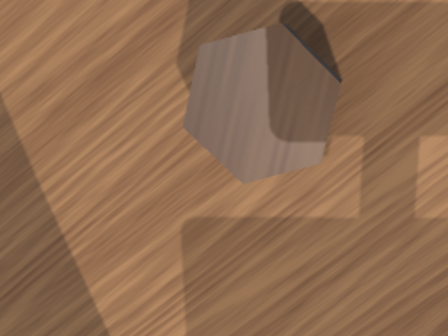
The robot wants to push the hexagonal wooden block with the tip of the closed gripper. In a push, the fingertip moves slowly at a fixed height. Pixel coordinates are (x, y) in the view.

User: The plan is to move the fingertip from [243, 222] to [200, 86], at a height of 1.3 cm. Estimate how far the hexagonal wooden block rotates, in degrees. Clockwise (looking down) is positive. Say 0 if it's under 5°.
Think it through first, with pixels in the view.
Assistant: In the view, it goes mostly up.
The center of mass is at [266, 101].
The push's line passes left of the center of mass.
Pushing up, left of the center of mass, turns it clockwise.
Answer: 53
